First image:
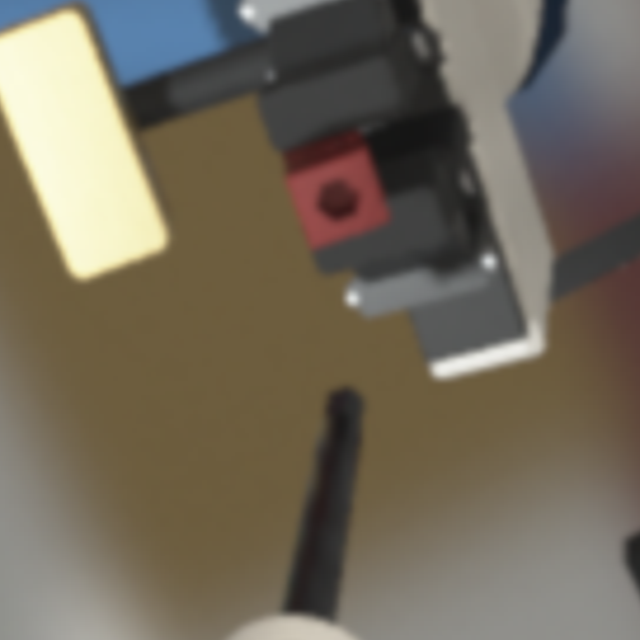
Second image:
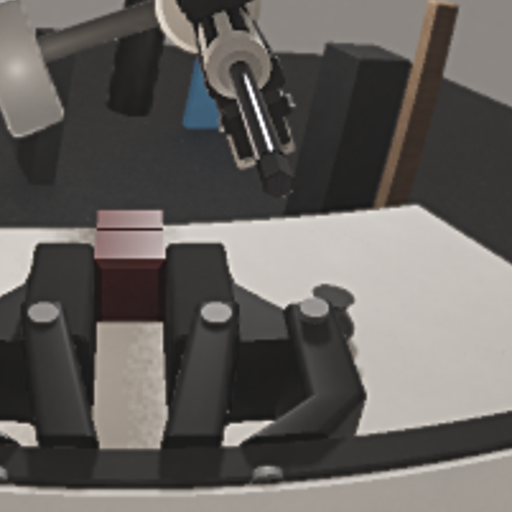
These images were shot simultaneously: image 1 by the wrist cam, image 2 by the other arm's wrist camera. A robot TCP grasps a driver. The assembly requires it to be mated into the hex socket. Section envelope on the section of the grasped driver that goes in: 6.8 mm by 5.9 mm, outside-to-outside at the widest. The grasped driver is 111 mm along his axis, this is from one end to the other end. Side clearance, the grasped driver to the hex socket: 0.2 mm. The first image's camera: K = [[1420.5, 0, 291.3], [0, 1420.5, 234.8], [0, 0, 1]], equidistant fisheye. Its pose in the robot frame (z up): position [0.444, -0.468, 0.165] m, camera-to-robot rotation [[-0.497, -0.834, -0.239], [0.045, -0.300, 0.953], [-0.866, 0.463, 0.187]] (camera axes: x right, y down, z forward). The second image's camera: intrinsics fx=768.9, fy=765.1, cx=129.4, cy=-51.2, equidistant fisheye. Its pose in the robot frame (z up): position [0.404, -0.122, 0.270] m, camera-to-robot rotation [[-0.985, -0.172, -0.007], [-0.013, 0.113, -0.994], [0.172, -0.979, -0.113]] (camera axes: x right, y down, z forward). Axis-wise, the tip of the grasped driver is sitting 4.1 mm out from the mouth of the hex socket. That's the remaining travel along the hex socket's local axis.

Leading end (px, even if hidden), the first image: (345, 403)
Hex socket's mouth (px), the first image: (338, 199)
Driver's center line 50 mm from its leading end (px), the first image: (315, 576)
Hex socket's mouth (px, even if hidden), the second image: (129, 239)
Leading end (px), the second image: (279, 185)
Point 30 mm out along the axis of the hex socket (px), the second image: (129, 189)
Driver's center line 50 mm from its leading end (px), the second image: (248, 96)
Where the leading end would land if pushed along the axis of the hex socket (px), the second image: (283, 192)
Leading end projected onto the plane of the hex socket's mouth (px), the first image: (344, 393)

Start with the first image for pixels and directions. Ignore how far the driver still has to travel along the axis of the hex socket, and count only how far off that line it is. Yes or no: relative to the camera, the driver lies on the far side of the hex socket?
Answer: Yes

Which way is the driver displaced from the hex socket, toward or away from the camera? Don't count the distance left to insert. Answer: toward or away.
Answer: away

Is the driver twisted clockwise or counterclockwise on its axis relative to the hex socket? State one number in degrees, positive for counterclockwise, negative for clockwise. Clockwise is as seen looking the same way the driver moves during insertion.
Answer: 1

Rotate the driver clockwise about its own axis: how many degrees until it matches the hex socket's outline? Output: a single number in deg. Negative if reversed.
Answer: 1

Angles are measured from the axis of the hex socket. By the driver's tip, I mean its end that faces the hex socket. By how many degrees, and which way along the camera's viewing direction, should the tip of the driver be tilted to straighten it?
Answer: 3° away from the camera

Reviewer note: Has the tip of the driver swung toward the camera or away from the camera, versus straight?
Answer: The tip has swung 3° toward the camera.

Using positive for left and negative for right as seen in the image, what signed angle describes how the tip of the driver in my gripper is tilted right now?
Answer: -8°

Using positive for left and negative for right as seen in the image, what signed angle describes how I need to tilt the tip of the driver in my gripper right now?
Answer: 8°

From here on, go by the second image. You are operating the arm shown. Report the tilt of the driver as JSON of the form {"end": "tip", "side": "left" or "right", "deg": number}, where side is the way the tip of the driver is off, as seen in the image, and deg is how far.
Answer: {"end": "tip", "side": "left", "deg": 3}

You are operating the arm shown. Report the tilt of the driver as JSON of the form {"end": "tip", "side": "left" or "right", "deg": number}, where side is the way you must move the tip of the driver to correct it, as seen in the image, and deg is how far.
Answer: {"end": "tip", "side": "right", "deg": 3}

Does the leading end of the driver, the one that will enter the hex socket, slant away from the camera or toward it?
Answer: away

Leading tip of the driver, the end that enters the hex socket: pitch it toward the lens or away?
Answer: Toward the lens
